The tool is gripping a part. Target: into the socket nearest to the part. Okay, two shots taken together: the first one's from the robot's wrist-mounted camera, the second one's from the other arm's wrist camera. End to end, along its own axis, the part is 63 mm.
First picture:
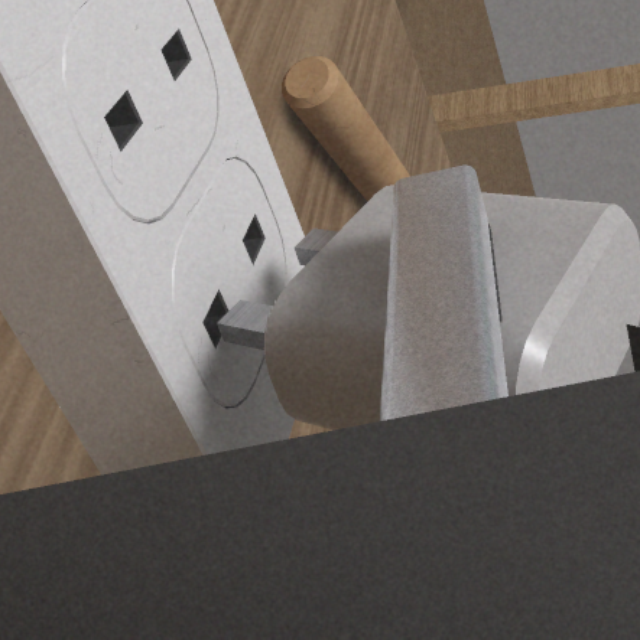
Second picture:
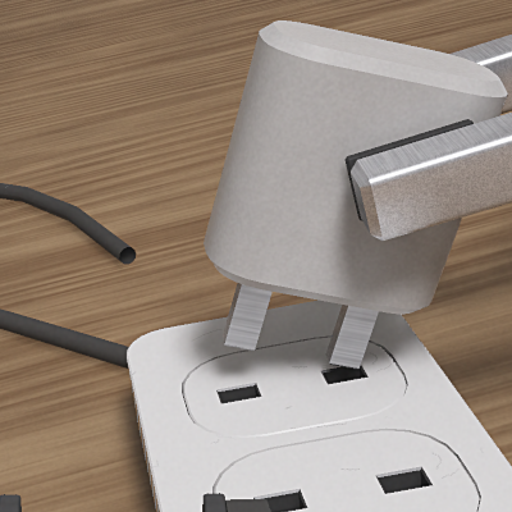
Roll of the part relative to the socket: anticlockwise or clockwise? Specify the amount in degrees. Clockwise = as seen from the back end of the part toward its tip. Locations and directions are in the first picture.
4° clockwise

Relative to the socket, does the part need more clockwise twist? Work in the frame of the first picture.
No.

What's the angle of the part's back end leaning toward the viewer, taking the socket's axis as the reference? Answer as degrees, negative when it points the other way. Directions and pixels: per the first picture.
17

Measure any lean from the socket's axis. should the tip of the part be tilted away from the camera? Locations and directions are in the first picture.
no

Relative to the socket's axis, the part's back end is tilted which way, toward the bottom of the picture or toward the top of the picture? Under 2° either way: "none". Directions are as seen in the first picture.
Down

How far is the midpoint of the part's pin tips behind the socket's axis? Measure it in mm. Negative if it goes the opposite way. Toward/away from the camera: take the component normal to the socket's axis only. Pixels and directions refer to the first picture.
0.4
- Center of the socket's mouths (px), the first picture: (236, 276)
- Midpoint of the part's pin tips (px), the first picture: (269, 281)
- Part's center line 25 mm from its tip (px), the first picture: (383, 300)
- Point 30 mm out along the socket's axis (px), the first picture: (394, 258)
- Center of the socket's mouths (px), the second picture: (291, 383)
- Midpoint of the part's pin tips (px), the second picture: (290, 354)
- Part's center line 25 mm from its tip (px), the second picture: (325, 242)
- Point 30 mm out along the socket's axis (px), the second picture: (277, 249)
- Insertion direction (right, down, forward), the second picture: [0.17, 0.87, 0.47]
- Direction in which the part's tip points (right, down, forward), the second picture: [-0.20, 0.87, 0.45]
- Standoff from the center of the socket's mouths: 6.0 mm
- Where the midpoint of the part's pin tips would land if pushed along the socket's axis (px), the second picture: (292, 379)
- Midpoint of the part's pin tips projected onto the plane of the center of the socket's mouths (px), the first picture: (238, 284)

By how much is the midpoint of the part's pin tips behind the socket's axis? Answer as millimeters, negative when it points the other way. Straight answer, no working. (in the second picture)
1.5

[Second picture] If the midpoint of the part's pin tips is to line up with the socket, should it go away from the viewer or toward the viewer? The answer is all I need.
Toward
